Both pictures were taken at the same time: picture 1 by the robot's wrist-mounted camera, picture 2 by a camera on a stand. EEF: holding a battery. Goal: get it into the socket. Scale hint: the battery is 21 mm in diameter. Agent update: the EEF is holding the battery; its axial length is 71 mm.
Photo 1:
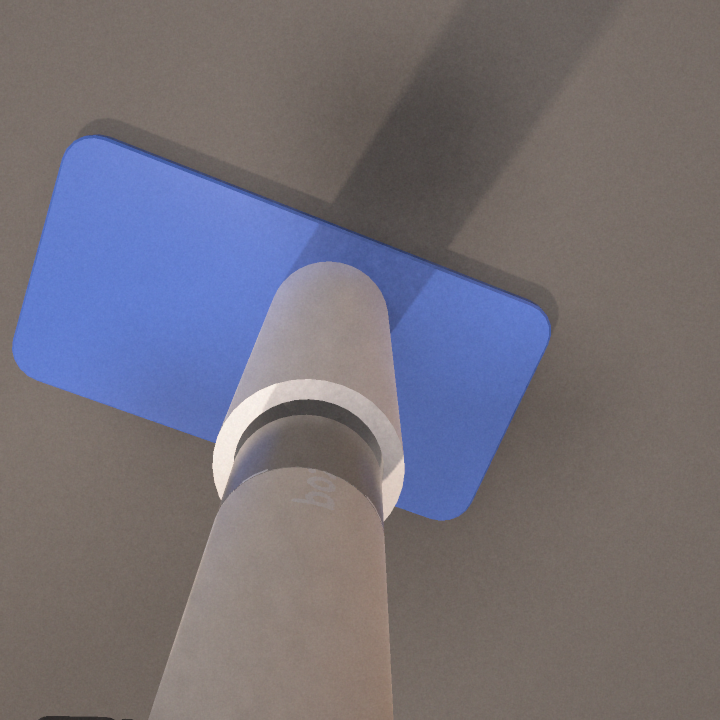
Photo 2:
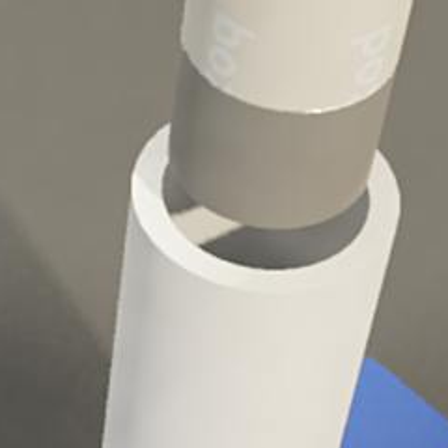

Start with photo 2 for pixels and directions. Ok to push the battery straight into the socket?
Yes. It's lined up and straight, so guide it straight in.
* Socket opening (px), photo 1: (308, 469)
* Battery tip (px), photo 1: (306, 483)
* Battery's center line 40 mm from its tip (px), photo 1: (280, 677)
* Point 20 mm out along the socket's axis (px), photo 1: (298, 541)
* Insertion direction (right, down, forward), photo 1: [0.00, -0.32, 0.95]
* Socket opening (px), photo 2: (265, 192)
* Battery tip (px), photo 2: (268, 156)
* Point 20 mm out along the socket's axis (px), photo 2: (291, 49)
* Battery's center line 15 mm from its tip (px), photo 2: (288, 46)
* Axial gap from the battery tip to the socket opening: 5.2 mm
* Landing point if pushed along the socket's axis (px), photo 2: (262, 191)
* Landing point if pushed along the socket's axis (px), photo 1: (308, 467)
